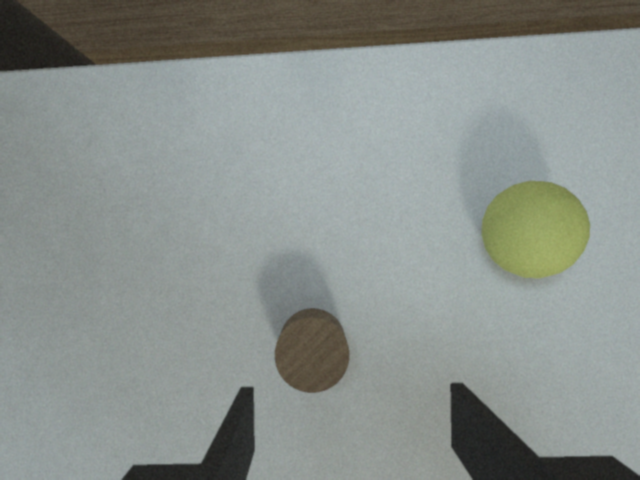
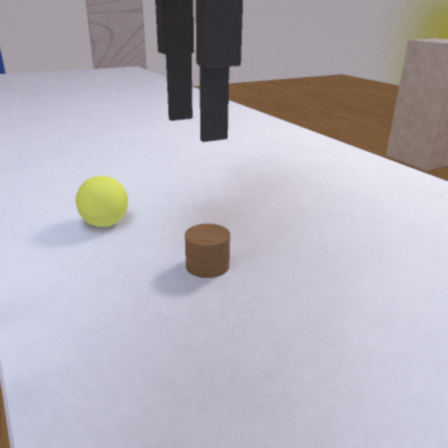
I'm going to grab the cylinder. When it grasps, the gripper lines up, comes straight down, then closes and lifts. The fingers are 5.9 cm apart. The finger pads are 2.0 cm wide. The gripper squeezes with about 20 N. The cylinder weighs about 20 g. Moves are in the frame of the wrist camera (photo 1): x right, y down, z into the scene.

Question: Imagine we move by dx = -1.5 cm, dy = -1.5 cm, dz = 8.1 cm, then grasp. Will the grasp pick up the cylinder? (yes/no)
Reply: no

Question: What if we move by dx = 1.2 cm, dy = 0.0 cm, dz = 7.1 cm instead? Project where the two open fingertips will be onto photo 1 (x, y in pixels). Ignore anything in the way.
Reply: (302, 355) and (429, 353)

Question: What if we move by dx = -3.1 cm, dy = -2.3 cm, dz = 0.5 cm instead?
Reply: (159, 339) and (347, 336)

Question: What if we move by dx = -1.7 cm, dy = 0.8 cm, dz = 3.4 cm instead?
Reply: (222, 402) and (377, 400)

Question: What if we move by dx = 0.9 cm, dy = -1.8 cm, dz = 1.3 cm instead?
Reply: (286, 348) and (463, 345)

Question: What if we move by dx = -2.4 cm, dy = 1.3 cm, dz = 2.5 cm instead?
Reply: (198, 425) and (362, 422)

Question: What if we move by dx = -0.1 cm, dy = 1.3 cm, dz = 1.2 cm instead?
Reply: (257, 443) and (435, 439)

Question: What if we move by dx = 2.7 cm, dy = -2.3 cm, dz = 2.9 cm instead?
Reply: (338, 324) and (498, 321)
